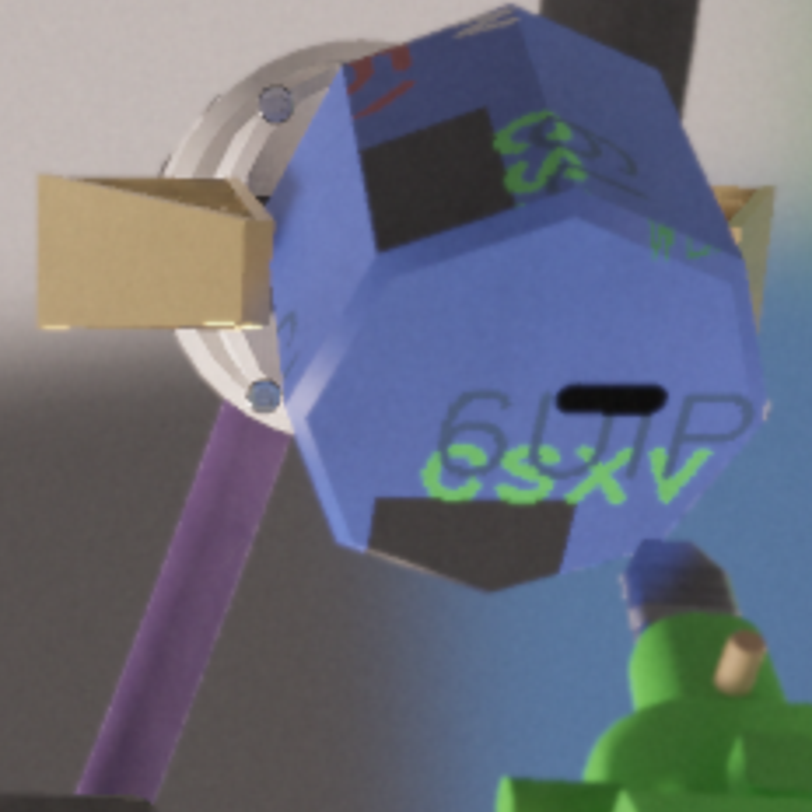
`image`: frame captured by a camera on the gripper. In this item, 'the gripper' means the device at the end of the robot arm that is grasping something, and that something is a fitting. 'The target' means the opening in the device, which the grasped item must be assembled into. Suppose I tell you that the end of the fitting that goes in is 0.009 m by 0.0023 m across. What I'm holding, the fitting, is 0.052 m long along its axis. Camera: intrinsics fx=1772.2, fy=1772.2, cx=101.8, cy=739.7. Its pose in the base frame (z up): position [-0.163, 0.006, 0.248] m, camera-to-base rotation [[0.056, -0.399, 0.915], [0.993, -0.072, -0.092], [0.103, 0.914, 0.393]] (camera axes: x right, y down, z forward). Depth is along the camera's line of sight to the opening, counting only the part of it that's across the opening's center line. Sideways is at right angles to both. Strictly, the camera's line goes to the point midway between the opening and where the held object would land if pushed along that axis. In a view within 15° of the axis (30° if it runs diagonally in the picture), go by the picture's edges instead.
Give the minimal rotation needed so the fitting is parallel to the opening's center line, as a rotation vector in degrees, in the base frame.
[-1, 0, -2]
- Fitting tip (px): [667, 545]
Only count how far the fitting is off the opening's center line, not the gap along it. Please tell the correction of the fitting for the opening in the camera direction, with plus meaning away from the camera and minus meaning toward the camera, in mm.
-4.4 mm
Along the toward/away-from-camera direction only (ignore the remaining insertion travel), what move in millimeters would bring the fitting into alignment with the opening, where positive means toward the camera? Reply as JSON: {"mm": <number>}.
{"mm": 4.4}
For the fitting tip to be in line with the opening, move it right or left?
Left
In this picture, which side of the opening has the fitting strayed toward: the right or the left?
It has strayed toward the right.
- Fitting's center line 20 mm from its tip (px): [710, 711]
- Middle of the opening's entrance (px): [611, 399]
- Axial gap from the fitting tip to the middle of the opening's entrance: 16.1 mm
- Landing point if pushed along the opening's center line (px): [630, 433]
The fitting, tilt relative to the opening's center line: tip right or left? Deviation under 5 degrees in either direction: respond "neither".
neither
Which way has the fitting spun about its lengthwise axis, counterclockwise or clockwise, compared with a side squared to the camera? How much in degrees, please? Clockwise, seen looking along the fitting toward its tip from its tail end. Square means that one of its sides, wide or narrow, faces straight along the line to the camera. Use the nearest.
24 degrees clockwise
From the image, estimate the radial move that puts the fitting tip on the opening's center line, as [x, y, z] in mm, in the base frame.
[-1.5, -2.1, -3.6]
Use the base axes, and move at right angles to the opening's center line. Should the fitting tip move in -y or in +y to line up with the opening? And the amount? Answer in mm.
2.1 mm -y
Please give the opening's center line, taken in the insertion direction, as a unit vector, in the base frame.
[0.92, 0.00, -0.38]
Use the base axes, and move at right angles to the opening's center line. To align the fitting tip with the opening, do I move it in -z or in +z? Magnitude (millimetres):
3.6 mm -z
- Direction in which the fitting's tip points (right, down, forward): [0.05, -0.72, 0.70]
